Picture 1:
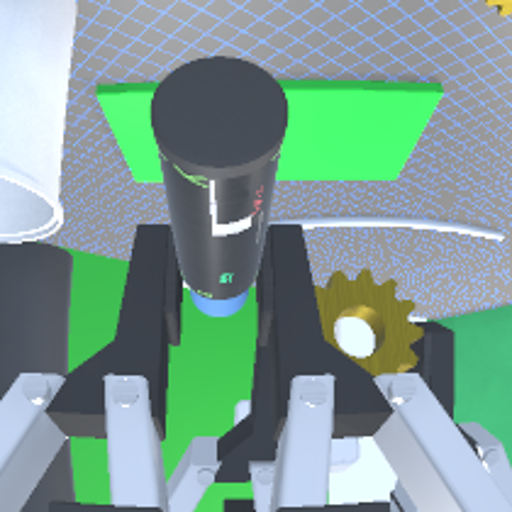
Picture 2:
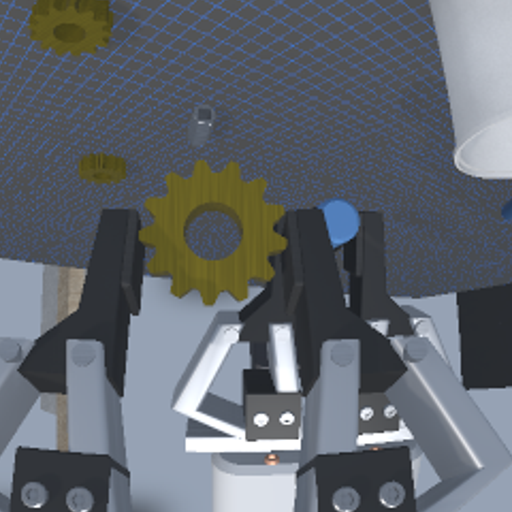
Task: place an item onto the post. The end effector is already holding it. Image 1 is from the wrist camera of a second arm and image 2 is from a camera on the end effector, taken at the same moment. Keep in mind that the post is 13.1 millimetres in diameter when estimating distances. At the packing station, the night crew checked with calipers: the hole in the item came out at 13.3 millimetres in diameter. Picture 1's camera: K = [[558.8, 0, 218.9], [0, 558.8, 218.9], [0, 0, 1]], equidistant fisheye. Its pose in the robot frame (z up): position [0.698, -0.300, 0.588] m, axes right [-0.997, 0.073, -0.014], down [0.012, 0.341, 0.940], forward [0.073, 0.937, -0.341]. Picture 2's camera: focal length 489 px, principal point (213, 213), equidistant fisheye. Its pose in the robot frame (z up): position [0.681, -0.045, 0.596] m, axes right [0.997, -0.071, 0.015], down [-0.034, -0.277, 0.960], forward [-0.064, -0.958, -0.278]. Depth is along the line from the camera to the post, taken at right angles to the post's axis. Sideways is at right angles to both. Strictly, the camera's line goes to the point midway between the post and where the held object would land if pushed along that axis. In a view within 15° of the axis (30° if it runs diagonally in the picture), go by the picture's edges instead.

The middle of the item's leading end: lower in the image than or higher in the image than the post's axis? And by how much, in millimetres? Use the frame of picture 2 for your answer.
Lower, 6.9 mm

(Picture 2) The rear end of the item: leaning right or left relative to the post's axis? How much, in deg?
0°

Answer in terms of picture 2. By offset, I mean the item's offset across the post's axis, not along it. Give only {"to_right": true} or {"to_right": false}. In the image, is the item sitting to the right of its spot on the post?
{"to_right": false}

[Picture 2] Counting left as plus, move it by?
-35.2 mm

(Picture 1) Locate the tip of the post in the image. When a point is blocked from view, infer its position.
(219, 290)

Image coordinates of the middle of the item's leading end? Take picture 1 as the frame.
(360, 331)

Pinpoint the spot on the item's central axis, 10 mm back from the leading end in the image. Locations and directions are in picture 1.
(351, 339)

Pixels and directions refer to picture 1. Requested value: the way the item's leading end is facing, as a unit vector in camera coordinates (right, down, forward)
[0.00, -0.42, -0.91]

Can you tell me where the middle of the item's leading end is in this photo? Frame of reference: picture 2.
(213, 237)

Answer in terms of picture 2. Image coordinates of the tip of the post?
(338, 219)

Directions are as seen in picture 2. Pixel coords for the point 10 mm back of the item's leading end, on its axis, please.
(213, 231)

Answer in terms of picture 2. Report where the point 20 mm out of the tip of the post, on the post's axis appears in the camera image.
(359, 204)

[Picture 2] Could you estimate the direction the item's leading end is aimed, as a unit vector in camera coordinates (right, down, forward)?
[0.00, 0.19, 0.98]

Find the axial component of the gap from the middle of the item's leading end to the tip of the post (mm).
13.1 mm

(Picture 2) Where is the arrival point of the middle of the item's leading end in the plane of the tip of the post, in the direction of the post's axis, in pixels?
(213, 244)

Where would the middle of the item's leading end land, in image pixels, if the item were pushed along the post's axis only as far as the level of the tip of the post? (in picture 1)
(373, 317)
